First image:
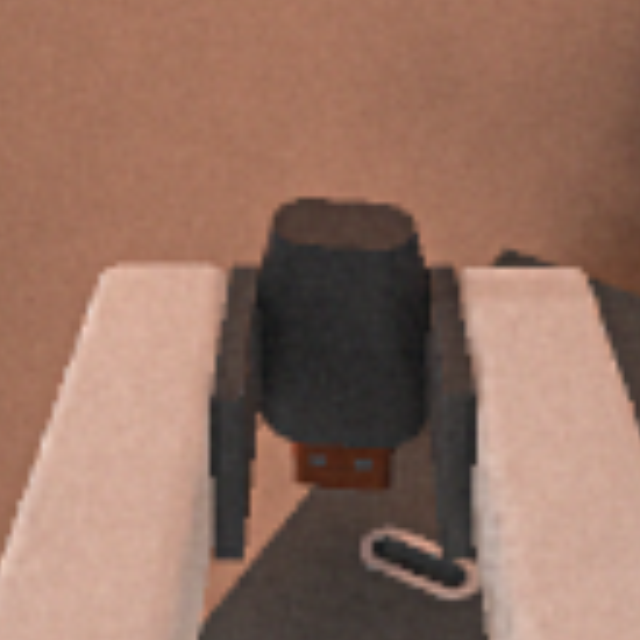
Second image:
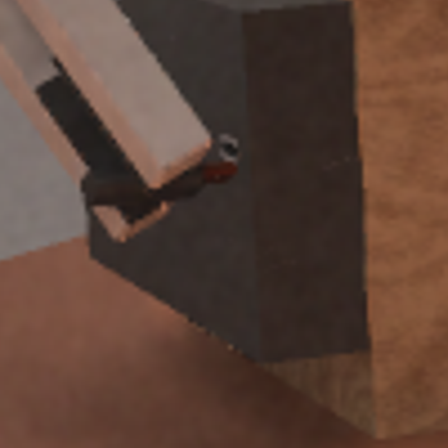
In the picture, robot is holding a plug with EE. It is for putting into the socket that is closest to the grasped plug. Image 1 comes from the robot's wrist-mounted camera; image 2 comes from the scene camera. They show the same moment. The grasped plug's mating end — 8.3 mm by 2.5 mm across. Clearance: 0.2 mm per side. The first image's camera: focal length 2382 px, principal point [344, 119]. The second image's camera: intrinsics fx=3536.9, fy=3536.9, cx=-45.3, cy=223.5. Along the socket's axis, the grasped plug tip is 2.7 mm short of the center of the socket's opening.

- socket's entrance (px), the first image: [420, 562]
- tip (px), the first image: [343, 480]
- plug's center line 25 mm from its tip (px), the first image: [343, 245]
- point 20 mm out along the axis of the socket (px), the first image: [425, 380]
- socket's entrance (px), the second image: [229, 149]
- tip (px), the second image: [231, 171]
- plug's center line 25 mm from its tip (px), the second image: [100, 186]
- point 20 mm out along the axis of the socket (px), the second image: [126, 160]
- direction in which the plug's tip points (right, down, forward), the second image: [0.97, -0.11, 0.22]
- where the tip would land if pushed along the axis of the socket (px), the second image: [245, 169]
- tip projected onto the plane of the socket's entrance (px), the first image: [343, 503]
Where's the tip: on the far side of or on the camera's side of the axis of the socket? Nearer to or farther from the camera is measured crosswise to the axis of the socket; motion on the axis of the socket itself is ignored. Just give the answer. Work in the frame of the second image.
camera's side
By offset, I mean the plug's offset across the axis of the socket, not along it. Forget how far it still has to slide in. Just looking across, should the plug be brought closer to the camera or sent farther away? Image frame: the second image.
farther away
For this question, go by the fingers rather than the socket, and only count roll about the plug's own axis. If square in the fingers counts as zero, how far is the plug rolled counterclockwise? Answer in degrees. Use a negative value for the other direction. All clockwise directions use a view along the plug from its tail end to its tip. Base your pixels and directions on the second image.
-6
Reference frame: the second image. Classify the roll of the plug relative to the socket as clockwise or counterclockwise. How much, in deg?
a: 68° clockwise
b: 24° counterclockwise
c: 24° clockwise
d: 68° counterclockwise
b
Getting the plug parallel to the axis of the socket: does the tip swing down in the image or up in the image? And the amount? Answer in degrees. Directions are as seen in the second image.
0°
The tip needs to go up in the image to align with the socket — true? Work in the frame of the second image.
yes
